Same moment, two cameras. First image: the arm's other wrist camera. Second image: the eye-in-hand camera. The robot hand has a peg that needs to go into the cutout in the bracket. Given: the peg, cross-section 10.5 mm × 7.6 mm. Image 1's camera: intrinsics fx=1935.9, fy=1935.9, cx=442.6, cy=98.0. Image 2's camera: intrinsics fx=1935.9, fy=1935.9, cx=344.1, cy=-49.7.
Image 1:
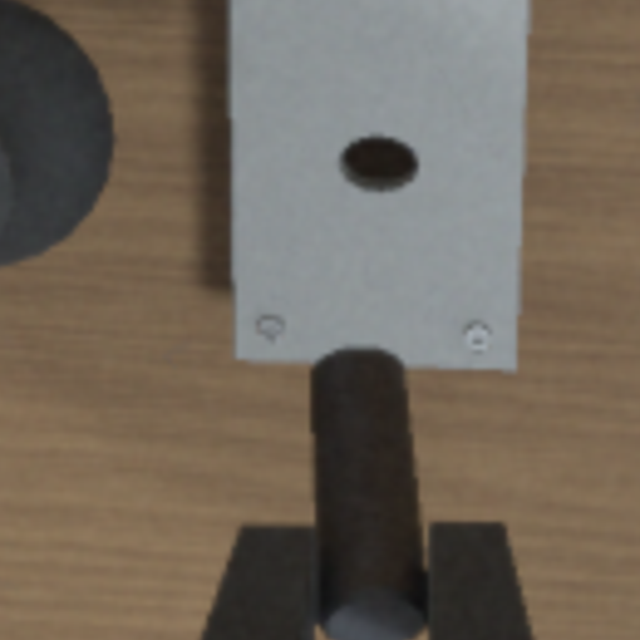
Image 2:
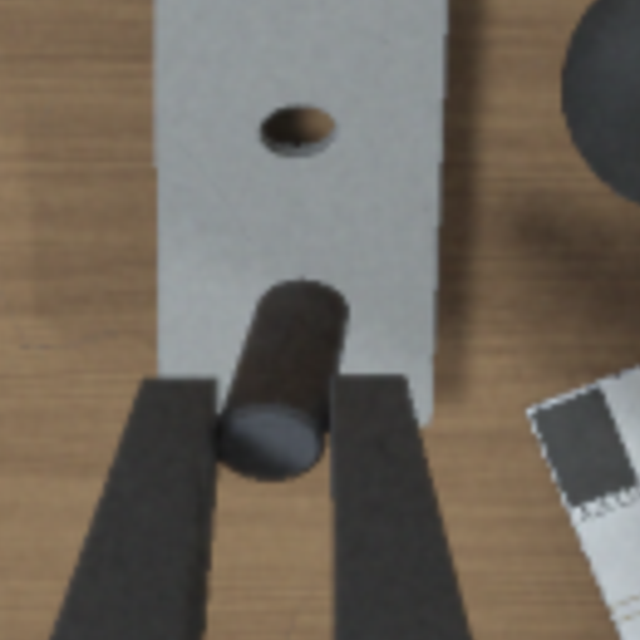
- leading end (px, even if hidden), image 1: (357, 370)
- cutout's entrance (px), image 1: (377, 164)
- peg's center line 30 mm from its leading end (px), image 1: (370, 558)
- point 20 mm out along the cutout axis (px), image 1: (365, 218)
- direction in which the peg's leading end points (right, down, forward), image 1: [-0.08, -0.48, 0.87]
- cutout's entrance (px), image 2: (298, 132)
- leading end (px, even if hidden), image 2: (302, 310)
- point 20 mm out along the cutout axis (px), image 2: (306, 194)
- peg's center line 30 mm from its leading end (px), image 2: (277, 410)
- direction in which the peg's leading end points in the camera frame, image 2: [0.06, -0.14, 0.99]
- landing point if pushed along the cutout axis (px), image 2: (283, 111)
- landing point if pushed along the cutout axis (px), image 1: (393, 187)
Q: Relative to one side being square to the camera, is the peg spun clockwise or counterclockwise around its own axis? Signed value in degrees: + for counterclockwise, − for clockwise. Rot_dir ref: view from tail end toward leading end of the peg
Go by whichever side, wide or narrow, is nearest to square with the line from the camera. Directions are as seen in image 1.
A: -2.1
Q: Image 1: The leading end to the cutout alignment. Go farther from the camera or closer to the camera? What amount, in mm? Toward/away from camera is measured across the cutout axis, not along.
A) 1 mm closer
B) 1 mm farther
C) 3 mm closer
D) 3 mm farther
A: C
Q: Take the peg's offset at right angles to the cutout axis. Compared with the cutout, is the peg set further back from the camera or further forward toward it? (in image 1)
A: Further back
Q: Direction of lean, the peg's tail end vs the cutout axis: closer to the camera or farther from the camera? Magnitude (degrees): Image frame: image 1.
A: farther, 8.8 degrees
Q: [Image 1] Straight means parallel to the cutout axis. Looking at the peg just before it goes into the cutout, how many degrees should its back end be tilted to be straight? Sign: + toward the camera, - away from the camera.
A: +8.8°
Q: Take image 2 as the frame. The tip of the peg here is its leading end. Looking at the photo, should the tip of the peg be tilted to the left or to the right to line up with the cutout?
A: To the left.
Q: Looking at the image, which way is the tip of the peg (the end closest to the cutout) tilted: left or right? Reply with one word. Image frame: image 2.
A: right
